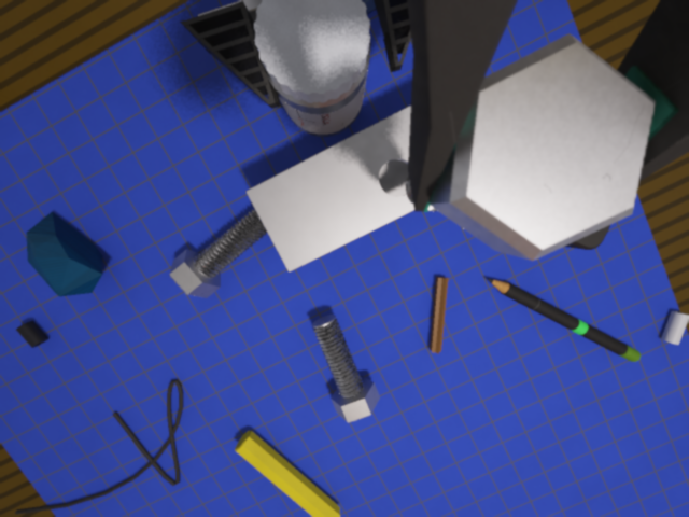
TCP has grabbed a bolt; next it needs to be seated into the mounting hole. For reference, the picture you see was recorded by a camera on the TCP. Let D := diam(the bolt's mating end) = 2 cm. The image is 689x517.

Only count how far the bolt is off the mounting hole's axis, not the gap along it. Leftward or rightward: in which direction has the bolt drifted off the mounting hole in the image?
Rightward

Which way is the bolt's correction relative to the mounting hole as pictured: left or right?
Left

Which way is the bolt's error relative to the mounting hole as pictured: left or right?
Right

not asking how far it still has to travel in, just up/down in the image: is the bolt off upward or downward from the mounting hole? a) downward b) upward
a

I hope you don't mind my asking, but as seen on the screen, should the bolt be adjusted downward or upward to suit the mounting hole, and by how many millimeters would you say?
Upward, 8.4 mm
